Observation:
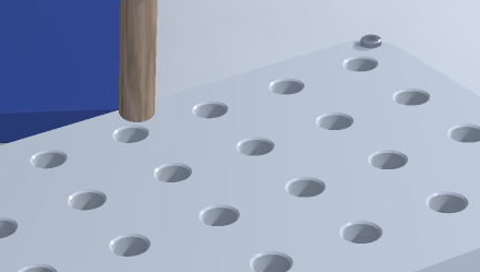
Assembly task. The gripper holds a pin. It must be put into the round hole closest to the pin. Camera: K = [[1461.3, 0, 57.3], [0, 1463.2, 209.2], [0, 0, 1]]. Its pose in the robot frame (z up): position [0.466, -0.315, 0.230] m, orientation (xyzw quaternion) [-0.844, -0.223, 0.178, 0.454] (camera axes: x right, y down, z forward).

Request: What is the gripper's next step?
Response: Tilt the pin's top 4.4° left and 8.0° to the far side, pivoting on its tip. Shift the pin 4.3 mm left and 1.1 mm to the far side. Then push it straight in.

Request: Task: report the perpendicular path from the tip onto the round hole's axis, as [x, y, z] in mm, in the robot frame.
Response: [-4.2, -1.4, 0.0]

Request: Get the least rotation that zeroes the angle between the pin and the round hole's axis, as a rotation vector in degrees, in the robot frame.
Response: [-4, -8, 0]
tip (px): (136, 111)
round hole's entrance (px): (129, 244)
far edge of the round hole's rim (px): (129, 234)
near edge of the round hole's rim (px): (130, 255)
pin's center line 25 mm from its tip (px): (138, 20)
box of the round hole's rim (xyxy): [111, 234, 148, 255]
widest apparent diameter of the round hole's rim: 37 px
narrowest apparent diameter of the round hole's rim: 20 px
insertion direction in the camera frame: [0.10, 0.85, 0.52]
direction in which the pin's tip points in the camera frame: [0.02, 0.77, 0.64]
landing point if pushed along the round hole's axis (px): (147, 245)
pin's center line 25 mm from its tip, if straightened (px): (129, 13)
